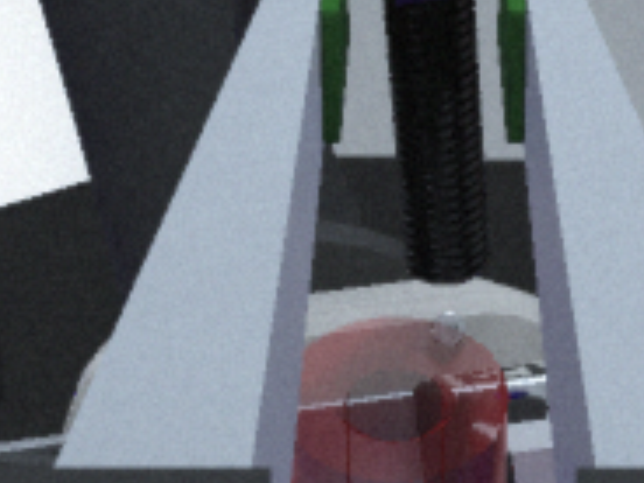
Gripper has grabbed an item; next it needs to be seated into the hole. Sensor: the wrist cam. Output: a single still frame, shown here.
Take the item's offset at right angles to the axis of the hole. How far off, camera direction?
14.1 mm too far from the camera.

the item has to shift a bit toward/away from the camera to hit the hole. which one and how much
toward, 14.1 mm

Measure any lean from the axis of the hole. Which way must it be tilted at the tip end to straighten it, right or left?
left

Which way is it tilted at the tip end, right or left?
right

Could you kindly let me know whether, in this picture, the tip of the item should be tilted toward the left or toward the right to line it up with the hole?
The tip should be tilted toward the left.

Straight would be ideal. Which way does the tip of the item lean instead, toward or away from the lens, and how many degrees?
Toward the lens, 3°

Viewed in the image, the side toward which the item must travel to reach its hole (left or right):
Left

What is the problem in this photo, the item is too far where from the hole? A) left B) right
B

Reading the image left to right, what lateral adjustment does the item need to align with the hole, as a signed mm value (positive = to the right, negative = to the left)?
-5.9 mm
